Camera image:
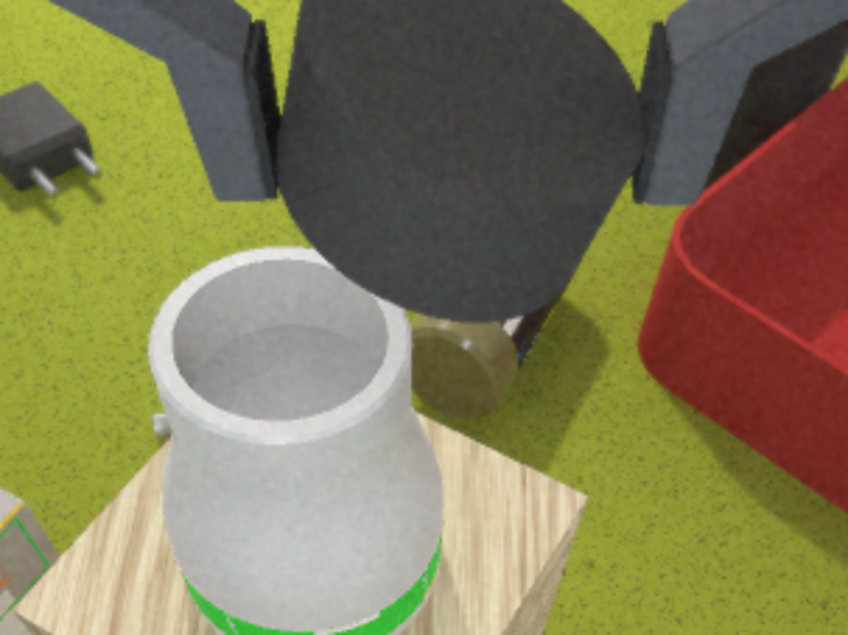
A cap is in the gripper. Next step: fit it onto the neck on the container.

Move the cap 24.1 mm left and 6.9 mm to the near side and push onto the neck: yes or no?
No. Swing the cap's upper end 15 deg left and 3 deg to the far side, pivoting on its leading end. Then make that move, and slide it straight on.
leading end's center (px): (434, 197)
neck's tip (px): (280, 335)
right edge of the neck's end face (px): (406, 332)
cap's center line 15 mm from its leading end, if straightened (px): (438, 94)
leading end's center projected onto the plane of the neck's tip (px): (429, 300)
